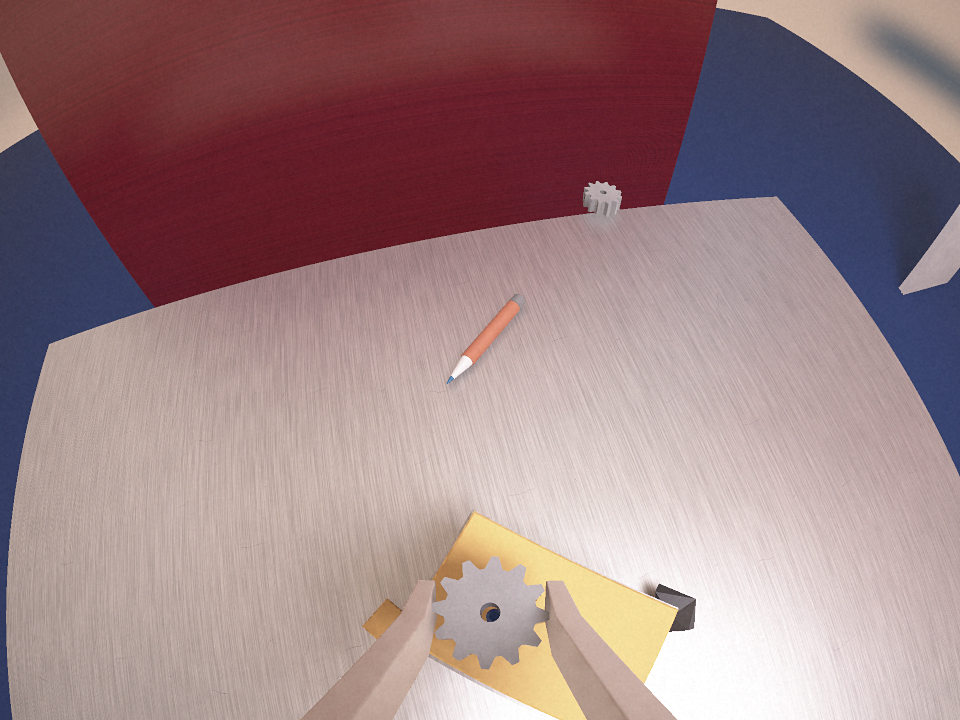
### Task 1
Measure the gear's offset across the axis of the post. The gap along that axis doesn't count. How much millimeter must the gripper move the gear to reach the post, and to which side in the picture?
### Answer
1 mm to the right
